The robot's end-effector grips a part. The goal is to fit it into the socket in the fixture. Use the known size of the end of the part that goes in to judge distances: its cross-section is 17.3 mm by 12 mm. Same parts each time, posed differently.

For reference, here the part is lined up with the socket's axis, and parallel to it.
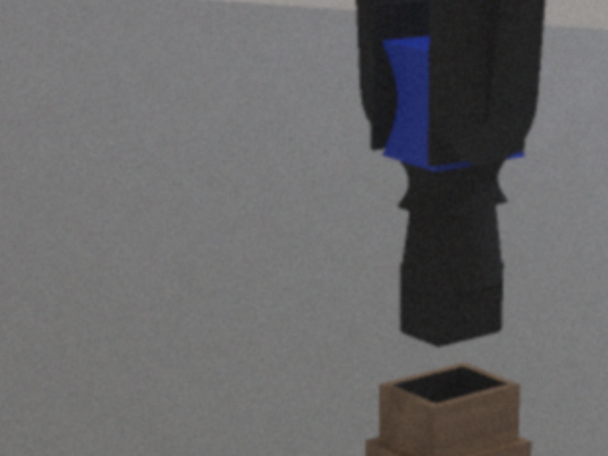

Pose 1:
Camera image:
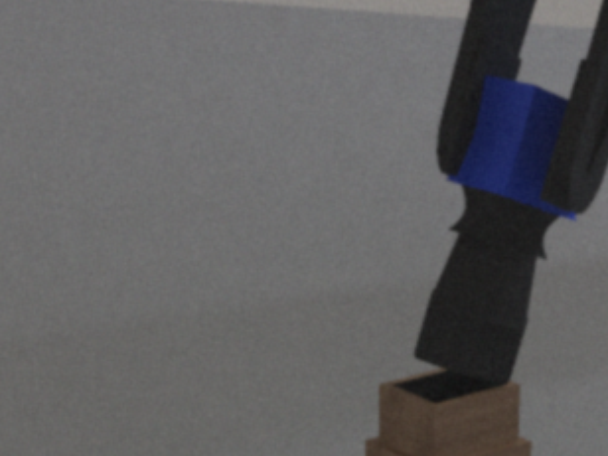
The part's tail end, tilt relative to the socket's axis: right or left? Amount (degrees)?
15° right
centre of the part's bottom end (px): [460, 371]
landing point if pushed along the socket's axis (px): [460, 386]

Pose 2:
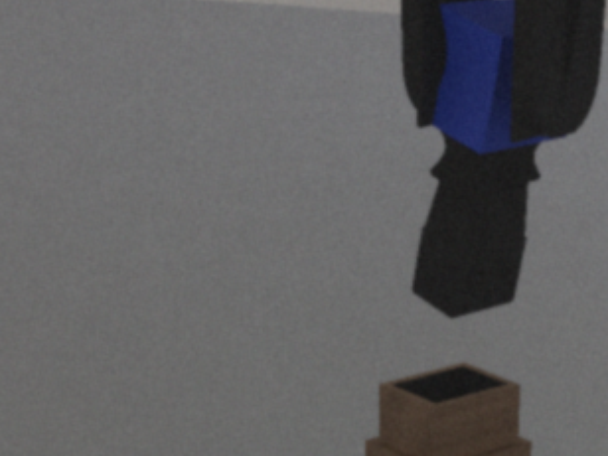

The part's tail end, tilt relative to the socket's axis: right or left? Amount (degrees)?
9° right
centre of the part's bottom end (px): [462, 298]
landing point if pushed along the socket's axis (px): [460, 391]

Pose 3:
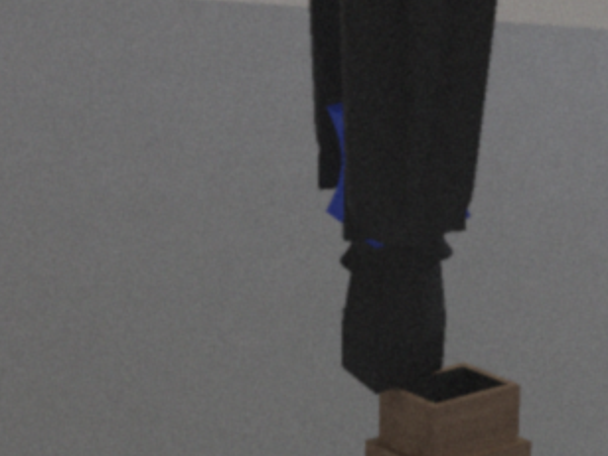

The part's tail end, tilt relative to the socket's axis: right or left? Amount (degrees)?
2° right
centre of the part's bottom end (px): [392, 369]
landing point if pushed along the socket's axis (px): [392, 380]

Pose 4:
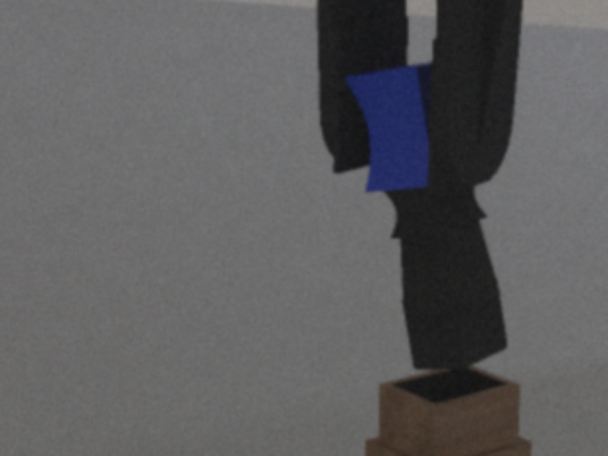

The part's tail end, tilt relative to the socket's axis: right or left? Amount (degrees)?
10° left
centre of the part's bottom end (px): [461, 359]
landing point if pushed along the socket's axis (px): [460, 396]

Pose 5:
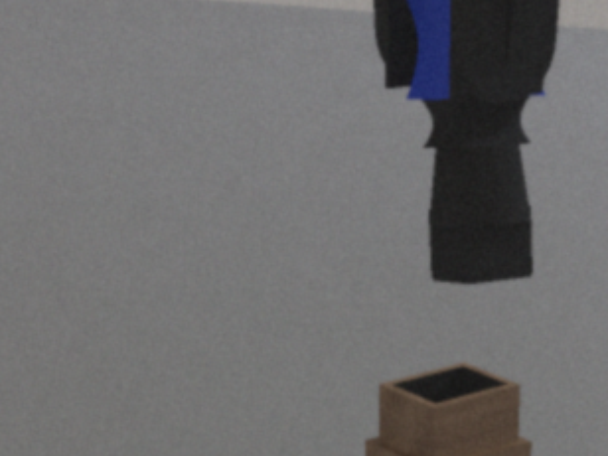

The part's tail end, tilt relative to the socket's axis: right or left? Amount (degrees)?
3° left
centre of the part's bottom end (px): [482, 279]
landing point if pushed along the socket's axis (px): [479, 375]

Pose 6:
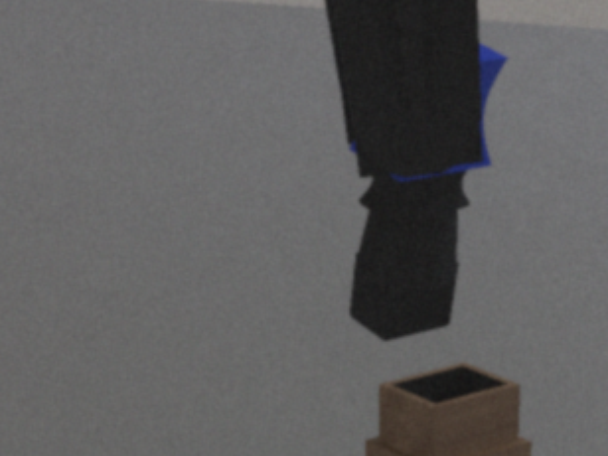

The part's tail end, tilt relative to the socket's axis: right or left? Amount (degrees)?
6° right
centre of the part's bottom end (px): [399, 321]
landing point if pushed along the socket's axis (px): [399, 374]

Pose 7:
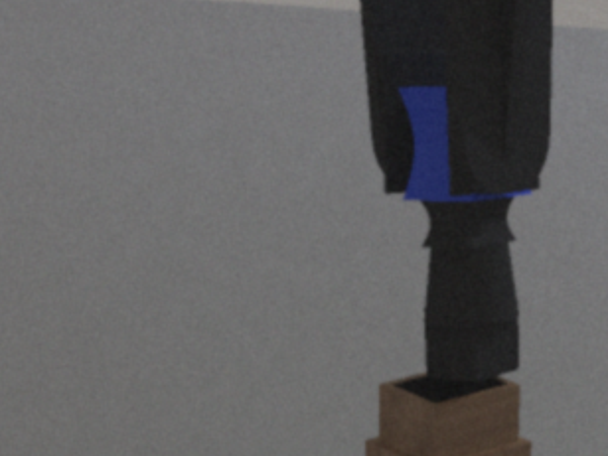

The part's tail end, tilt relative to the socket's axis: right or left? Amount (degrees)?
3° left
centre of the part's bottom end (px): [473, 374]
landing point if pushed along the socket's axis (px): [473, 382]
